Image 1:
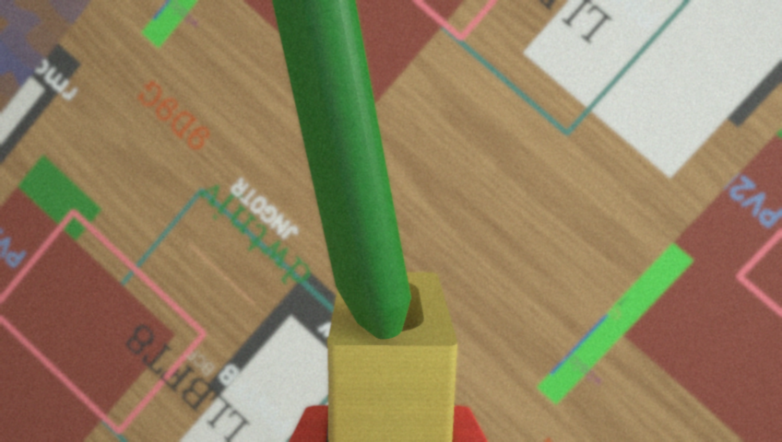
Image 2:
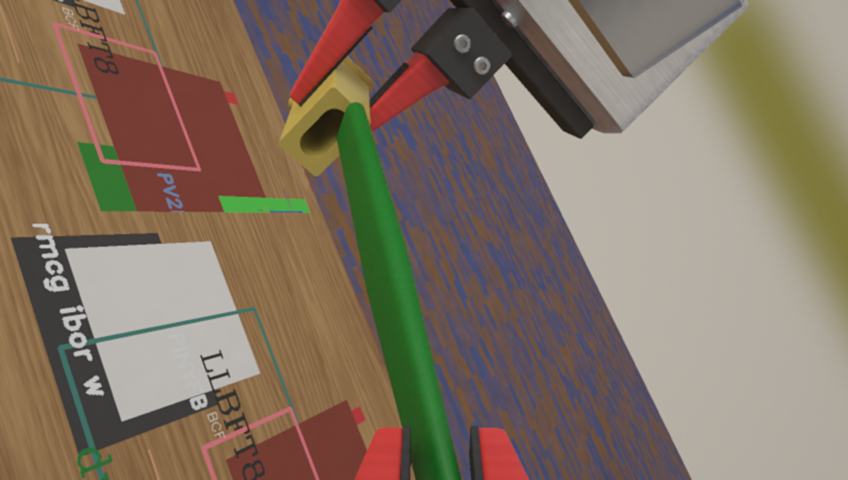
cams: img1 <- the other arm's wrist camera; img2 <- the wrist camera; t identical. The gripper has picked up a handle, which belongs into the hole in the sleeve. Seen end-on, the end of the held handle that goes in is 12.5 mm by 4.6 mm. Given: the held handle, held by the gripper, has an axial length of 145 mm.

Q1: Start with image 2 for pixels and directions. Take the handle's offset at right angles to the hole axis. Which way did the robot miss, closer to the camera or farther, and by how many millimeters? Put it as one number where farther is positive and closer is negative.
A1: -5.2 mm

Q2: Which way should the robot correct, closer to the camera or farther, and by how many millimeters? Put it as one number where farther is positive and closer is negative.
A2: +5.2 mm

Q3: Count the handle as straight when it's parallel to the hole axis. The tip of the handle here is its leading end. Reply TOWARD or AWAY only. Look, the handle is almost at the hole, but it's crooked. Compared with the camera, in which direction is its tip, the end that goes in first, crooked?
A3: TOWARD

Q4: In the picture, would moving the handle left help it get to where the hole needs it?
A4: Yes

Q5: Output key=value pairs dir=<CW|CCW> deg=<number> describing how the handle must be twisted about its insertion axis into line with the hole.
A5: dir=CW deg=26

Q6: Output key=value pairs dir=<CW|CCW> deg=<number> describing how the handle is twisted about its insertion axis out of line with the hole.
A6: dir=CCW deg=26

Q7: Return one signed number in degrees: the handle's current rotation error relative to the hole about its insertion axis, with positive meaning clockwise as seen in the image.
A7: -26

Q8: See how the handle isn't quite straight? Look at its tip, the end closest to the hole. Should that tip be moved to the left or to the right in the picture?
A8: Right

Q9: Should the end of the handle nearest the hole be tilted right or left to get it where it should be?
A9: right
